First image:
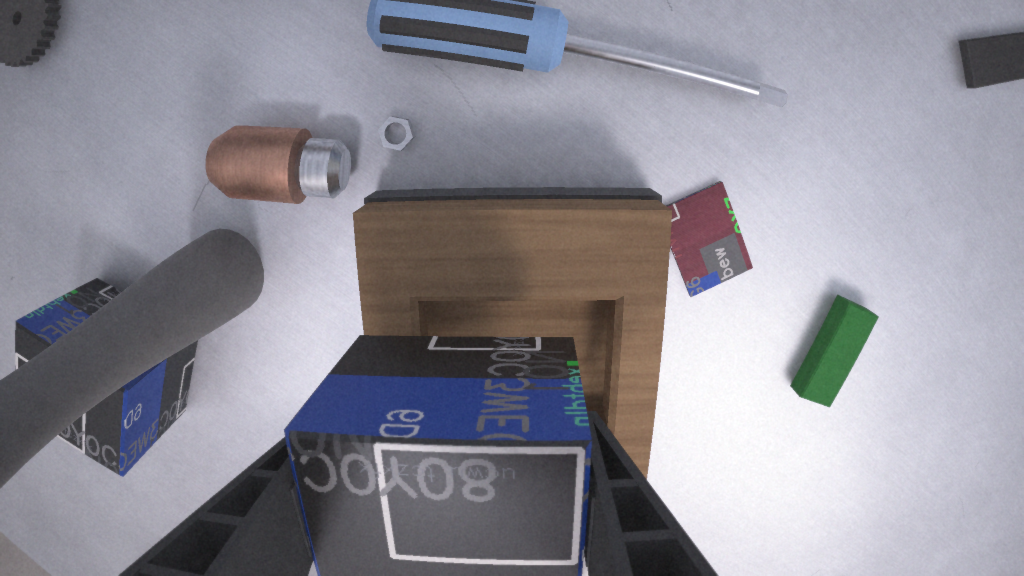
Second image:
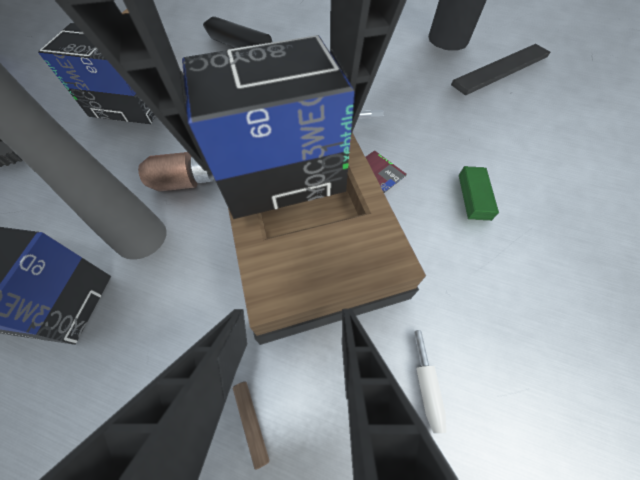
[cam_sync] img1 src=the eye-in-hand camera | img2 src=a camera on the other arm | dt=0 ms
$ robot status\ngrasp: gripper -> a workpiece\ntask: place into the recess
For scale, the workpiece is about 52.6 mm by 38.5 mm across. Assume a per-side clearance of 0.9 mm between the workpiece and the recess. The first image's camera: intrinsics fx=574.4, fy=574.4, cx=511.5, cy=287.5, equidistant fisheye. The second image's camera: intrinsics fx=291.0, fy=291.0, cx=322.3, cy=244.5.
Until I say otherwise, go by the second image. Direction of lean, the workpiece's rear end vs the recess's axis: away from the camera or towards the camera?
Away
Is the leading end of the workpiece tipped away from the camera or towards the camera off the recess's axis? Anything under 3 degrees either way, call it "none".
none
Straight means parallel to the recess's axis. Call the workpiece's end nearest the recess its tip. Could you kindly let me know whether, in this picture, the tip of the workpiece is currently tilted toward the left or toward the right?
The tip is tilted toward the right.
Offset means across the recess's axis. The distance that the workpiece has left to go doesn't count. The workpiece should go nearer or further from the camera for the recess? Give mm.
Further, 3 mm.
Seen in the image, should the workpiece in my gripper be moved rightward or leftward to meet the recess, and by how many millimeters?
Rightward, 12 mm
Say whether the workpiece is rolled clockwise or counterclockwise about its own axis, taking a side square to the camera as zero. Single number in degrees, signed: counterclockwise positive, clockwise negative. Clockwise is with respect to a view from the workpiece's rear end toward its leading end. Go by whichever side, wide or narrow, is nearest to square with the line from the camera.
5.2
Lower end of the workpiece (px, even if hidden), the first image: (467, 405)
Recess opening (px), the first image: (517, 370)
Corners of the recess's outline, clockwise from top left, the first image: (416, 303), (616, 302), (608, 429), (427, 429)
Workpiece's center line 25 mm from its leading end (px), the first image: (455, 457)
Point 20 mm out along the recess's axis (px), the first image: (516, 405)
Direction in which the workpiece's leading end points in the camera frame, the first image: [0.04, -0.27, 0.96]
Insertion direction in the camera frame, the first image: [0.01, -0.31, 0.95]
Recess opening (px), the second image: (307, 194)
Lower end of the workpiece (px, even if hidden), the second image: (282, 176)
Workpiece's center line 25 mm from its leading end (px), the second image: (274, 133)
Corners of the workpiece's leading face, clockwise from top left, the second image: (225, 163), (320, 142), (343, 192), (235, 218)
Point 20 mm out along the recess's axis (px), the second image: (306, 168)
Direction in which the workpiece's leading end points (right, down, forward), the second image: [0.02, 0.52, 0.86]
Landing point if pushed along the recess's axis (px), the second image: (285, 200)
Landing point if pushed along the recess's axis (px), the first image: (472, 373)
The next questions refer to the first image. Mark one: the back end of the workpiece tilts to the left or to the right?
left
